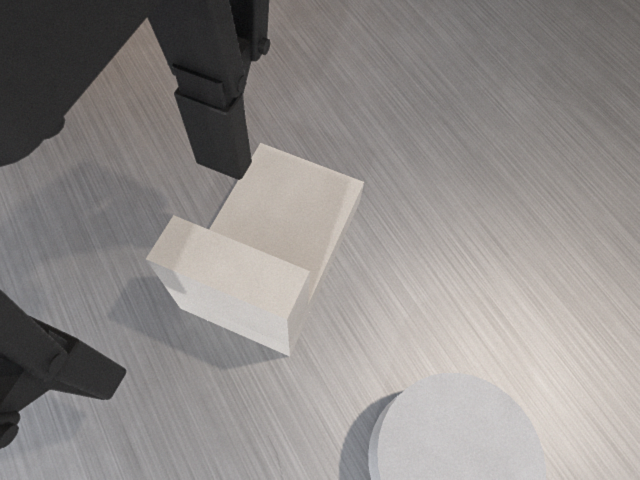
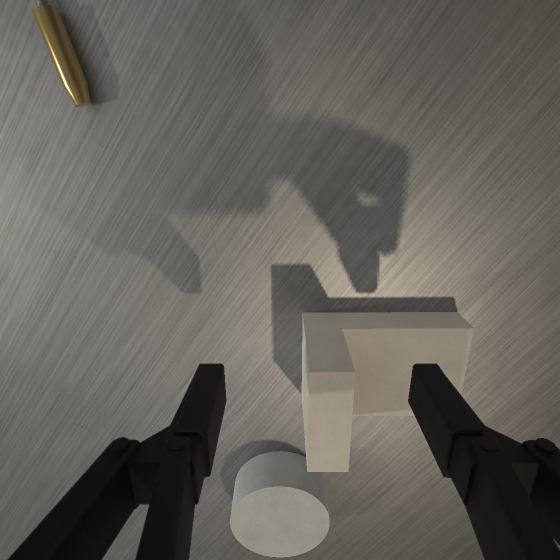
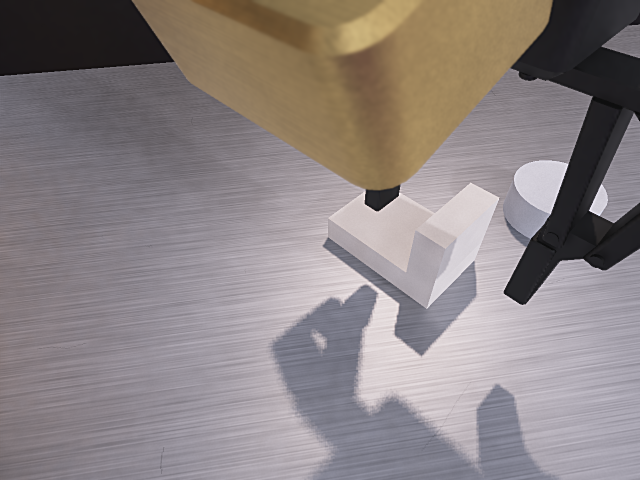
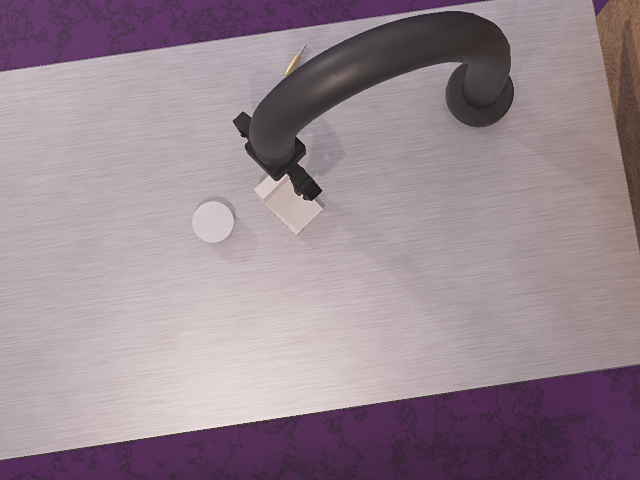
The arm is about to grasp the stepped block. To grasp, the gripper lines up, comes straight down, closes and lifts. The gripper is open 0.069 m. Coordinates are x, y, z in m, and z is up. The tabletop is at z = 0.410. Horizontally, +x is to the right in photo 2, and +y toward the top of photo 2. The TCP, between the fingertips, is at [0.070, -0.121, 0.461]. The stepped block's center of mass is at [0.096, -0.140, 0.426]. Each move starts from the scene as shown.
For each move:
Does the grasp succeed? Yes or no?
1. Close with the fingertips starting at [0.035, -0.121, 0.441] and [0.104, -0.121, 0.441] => Yes
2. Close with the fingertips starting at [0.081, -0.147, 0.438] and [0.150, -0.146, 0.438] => No
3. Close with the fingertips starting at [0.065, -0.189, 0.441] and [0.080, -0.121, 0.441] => No
